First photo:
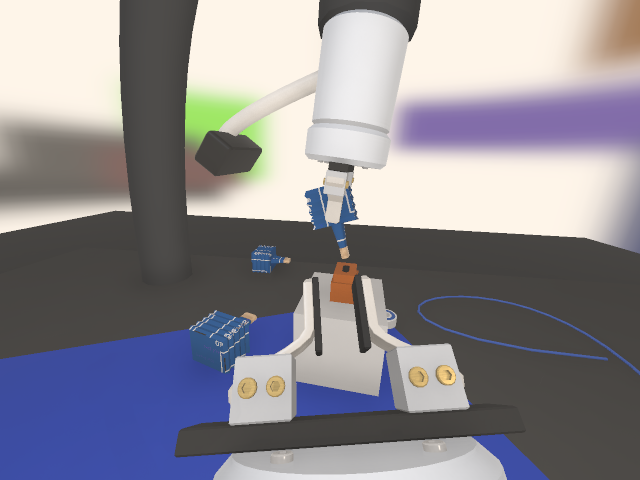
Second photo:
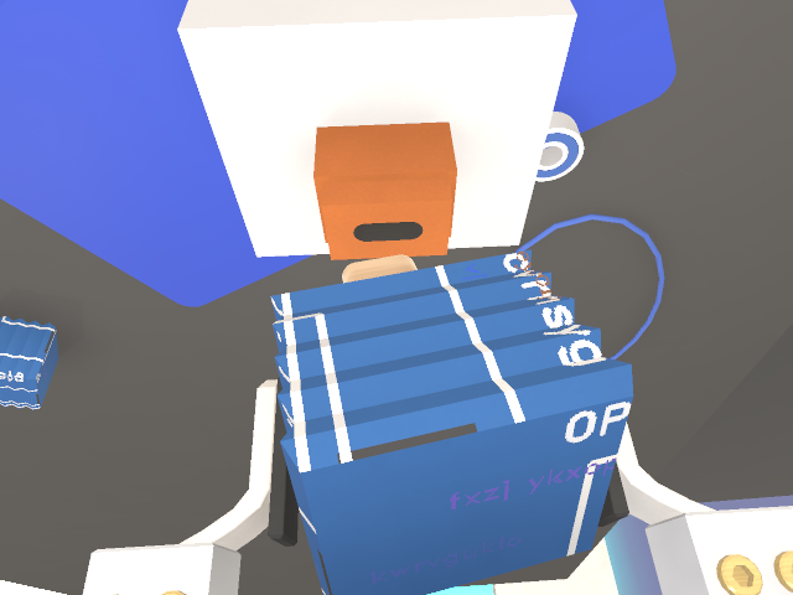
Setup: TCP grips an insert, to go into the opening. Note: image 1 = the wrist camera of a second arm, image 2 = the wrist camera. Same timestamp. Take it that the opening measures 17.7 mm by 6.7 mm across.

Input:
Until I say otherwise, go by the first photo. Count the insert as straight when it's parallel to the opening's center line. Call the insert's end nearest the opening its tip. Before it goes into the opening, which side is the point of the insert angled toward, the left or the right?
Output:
It's angled toward the right.
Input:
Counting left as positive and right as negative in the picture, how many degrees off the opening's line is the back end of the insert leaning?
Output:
18°
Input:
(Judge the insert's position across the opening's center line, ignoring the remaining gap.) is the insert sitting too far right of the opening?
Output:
no
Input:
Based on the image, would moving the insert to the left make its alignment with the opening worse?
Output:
Yes
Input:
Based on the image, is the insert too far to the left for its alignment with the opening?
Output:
Yes
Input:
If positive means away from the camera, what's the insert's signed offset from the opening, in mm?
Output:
-2.8 mm
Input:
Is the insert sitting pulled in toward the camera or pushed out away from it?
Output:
Pulled in toward the camera, 2.8 mm.
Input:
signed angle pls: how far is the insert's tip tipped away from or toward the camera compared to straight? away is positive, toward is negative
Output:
-12°
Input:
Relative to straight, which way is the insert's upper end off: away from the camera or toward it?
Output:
Its upper end is off away from the camera.
